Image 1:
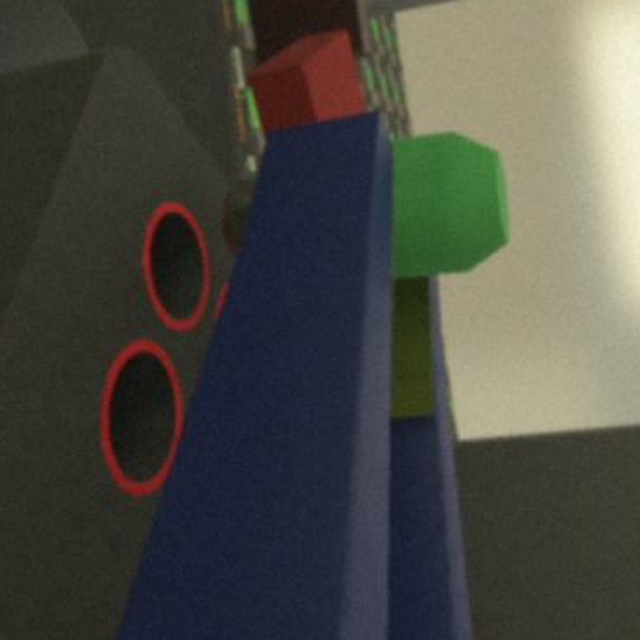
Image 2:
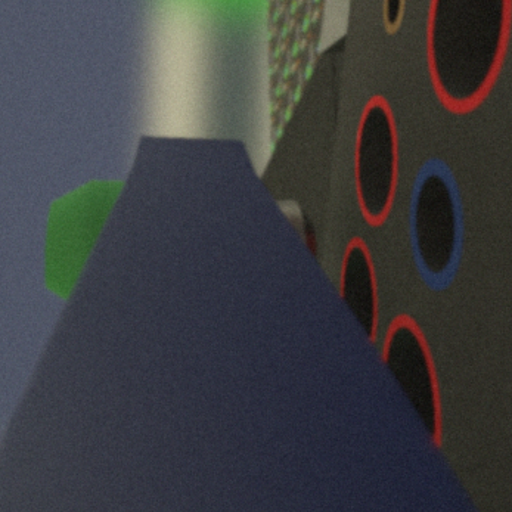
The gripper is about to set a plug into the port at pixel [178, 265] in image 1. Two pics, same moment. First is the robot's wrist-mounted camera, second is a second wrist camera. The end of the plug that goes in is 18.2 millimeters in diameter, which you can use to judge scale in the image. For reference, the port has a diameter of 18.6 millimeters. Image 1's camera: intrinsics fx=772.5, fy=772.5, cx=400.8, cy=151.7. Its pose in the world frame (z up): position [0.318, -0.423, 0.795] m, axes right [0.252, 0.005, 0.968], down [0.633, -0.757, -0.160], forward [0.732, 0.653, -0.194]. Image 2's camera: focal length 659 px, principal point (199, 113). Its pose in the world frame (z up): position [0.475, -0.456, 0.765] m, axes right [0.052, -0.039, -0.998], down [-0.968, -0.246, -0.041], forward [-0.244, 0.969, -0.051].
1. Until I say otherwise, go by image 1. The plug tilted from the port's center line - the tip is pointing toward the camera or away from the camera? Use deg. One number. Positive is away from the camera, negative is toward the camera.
+1
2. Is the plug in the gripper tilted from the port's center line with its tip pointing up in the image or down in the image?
Up
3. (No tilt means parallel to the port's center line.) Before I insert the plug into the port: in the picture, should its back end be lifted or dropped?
Lifted
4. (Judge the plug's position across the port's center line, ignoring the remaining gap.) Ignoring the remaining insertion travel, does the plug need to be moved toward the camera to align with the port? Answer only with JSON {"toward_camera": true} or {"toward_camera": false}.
{"toward_camera": true}
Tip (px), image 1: (237, 223)
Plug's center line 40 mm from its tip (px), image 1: (456, 201)
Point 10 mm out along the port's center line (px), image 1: (233, 257)
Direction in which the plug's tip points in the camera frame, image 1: [-0.97, 0.11, 0.22]
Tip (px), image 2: (307, 249)
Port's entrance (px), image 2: (357, 299)
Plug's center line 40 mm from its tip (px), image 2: (94, 245)
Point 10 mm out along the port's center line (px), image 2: (301, 298)
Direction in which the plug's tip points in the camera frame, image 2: [0.99, 0.04, 0.10]
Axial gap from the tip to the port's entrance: 7.4 mm
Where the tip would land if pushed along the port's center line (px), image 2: (345, 250)
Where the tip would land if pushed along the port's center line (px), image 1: (200, 229)
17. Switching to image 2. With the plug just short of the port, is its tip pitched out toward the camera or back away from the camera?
Back away from the camera
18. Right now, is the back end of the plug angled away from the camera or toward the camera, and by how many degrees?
Toward the camera, 3 degrees
